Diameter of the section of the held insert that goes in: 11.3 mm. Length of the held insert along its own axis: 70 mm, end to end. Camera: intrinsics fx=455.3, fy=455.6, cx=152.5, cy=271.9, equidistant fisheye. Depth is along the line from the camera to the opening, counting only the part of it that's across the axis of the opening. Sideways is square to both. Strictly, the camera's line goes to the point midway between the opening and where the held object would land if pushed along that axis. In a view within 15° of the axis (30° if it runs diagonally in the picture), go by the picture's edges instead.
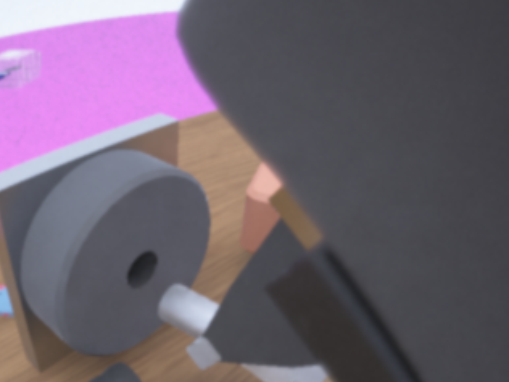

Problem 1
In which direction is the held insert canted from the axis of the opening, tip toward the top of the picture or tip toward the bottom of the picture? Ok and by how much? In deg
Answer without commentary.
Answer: 5° down
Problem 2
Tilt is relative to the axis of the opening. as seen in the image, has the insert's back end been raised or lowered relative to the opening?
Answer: it's been raised.
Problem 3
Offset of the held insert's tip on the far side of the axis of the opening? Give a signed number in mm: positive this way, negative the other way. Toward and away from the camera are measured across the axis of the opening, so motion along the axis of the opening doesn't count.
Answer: +3.5
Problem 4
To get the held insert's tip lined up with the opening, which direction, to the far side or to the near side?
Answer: Near side
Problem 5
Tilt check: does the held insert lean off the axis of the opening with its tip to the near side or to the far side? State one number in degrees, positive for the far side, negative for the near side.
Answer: -5
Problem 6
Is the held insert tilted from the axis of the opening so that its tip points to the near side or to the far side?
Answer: Near side
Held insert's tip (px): (169, 301)
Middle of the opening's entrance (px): (142, 270)
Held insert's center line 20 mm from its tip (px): (228, 333)
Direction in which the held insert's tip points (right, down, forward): [-0.78, -0.41, 0.47]
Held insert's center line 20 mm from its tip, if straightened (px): (223, 337)
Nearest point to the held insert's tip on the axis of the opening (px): (170, 288)
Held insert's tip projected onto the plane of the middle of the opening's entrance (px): (142, 282)
